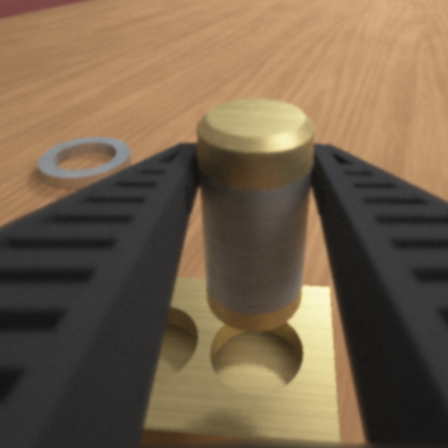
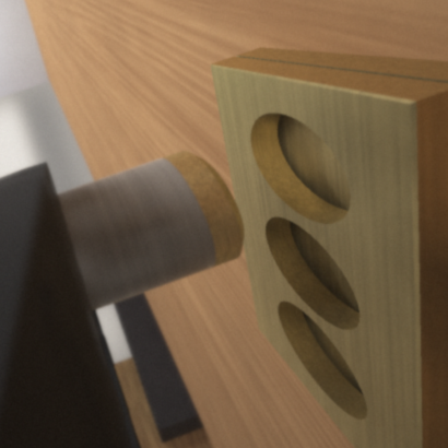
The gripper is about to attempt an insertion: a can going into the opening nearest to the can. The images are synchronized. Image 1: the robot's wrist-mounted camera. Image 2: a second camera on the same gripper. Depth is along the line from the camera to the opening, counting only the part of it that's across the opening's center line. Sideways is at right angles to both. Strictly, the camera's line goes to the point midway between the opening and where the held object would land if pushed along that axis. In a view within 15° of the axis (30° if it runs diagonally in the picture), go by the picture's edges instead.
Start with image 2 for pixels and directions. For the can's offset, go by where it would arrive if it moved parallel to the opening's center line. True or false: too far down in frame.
True
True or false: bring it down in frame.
False
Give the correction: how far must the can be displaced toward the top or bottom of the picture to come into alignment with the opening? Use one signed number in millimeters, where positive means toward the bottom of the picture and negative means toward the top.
-1 mm
